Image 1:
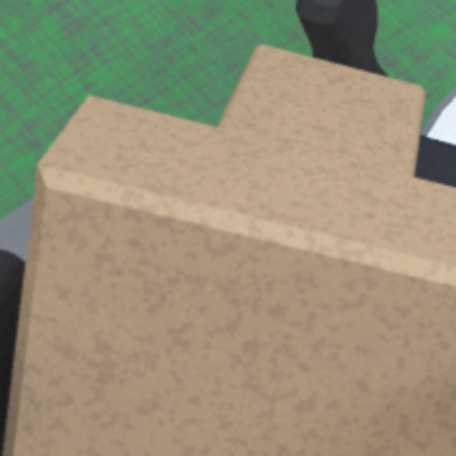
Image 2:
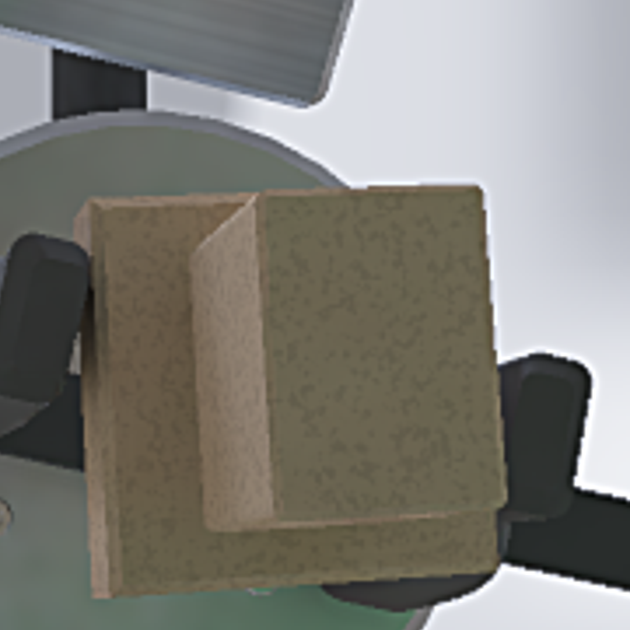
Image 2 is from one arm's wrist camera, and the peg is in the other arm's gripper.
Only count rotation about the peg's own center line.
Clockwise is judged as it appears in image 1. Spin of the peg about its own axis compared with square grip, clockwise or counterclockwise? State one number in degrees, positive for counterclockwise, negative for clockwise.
-16
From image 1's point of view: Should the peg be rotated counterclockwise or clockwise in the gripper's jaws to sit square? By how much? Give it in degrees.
Counterclockwise, 16°
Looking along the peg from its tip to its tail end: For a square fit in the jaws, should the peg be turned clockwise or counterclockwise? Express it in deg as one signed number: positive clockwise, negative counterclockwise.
16
